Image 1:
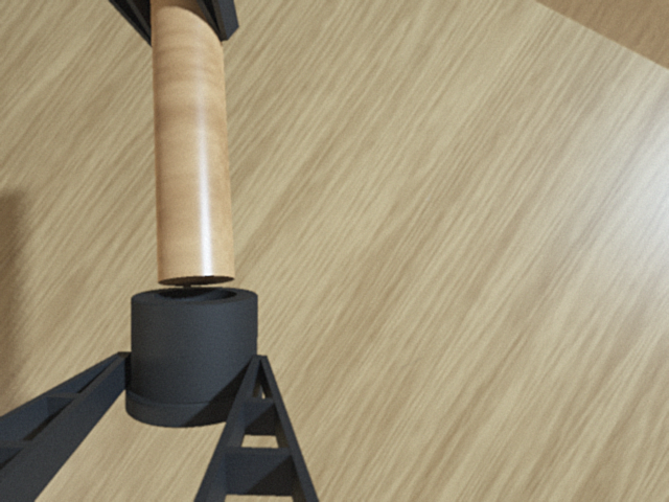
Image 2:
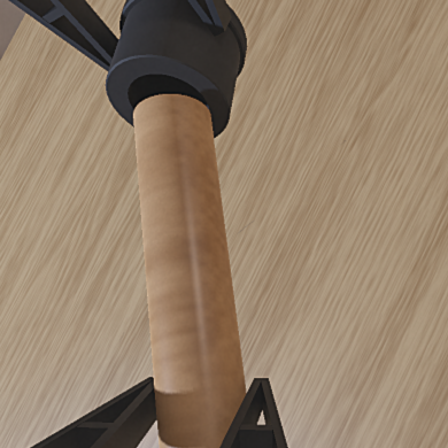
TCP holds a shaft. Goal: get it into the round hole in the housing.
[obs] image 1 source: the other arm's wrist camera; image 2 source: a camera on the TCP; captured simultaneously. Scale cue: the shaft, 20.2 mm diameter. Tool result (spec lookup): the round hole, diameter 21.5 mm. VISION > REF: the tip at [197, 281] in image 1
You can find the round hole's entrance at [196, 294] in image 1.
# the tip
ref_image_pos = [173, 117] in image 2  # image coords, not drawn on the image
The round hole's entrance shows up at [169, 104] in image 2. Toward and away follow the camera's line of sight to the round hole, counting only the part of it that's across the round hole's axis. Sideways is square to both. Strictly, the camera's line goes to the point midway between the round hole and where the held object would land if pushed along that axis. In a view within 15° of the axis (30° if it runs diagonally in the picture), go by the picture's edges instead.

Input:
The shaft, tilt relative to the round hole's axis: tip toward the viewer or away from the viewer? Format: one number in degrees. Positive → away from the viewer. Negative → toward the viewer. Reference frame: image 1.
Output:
-15
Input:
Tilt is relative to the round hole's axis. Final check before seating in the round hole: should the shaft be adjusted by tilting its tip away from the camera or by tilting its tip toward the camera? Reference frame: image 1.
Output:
It should be adjusted by tilting its tip 15° away from the camera.
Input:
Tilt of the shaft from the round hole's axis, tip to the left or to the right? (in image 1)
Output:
right
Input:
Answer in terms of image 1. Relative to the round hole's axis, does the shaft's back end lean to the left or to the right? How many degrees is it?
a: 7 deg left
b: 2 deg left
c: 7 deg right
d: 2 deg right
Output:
b
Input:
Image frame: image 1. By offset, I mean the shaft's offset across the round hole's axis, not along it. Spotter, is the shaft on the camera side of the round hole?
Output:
No
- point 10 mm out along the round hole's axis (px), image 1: [196, 257]
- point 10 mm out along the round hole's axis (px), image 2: [162, 132]
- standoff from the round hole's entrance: 3.4 mm
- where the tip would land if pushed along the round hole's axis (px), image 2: [175, 108]
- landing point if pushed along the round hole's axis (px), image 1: [197, 293]
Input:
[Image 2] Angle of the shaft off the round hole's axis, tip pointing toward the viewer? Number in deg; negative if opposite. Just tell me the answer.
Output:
3
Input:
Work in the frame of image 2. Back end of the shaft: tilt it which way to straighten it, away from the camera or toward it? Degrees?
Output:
Toward the camera, 3°
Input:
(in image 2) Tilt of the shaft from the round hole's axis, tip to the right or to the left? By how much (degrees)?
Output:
left, 15 deg
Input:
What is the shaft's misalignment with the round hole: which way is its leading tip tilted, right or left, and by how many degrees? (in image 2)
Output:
Left, 15 degrees
